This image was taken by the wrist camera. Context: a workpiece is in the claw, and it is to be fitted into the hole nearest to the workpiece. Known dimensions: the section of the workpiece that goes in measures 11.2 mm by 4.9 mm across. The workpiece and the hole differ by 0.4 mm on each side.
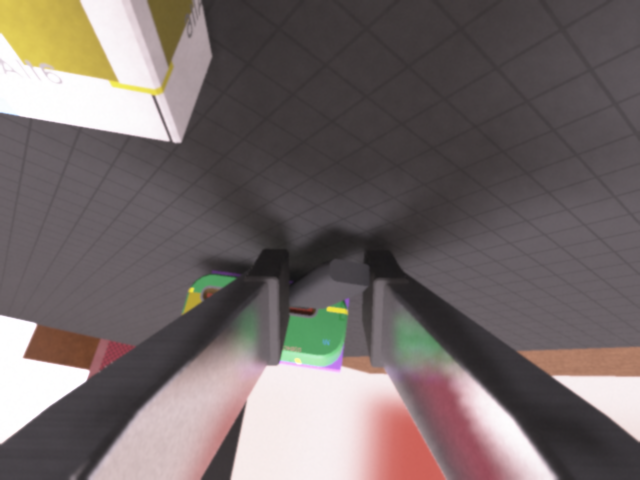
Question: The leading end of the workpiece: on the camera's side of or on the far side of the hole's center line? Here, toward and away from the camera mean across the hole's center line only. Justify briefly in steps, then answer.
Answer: Leading end at (297, 302), hole at (300, 307)
Gap along the axis ≈ 2.4 mm
Pushed straight in, it lands at (297, 303)
Its miss has a component of 4.3 px away from the camera
Scale that way ≈ 2.53 px/mm
Offset = 4.3 / 2.53 = 1.7 mm
So: far side
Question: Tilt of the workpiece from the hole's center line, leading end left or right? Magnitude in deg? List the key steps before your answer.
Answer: Leading end at (297, 302)
30 mm back along its center line: (331, 283)
If it were straight, that would be at (291, 275)
The difference has a component of 37.5 px right
At about 3.18 px/mm, that's 37.5 / 3.18 = 11.8 mm
Its rear end leans asin(11.8 / 30) = 23° that way, so its leading end points left
So: left, 23°
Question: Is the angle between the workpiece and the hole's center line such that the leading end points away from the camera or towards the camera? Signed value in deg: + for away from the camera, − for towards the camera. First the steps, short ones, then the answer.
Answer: Leading end at (297, 302)
30 mm back along its center line: (331, 283)
If it were straight, that would be at (291, 275)
The difference has a component of 13.6 px towards the camera
At about 3.02 px/mm, that's 13.6 / 3.02 = 4.5 mm
Its rear end leans asin(4.5 / 30) = 9° that way, so its leading end points away from the camera
So: 9
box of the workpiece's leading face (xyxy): [283, 294, 310, 309]
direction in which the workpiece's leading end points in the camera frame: [-0.41, 0.33, 0.85]
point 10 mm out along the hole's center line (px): (299, 300)
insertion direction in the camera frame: [0.01, 0.42, 0.91]
